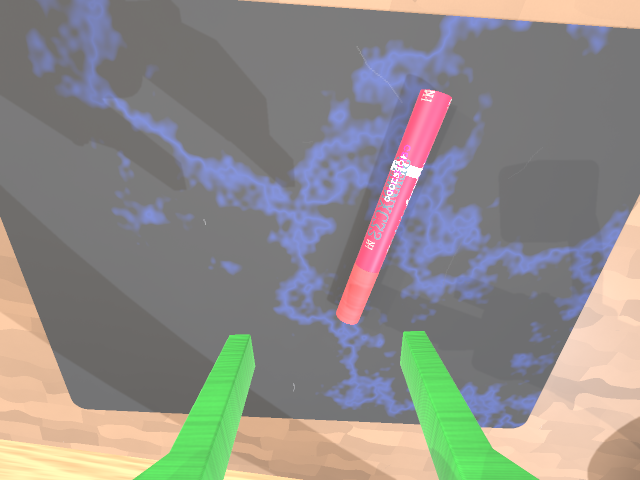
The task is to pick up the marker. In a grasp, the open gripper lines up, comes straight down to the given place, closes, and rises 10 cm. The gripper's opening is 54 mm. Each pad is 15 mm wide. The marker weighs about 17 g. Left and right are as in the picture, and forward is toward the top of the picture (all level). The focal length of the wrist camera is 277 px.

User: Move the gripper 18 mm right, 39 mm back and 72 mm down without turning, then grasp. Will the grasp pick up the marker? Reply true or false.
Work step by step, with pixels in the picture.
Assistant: Open fingertips: [311, 315] and [393, 313]
Their height above the table: 13 mm
Way in: clear.
The fingers overlap it by 3 mm from their tips.
They meet a corner or a slope.
That's too steep for friction to hold.
Answer: false
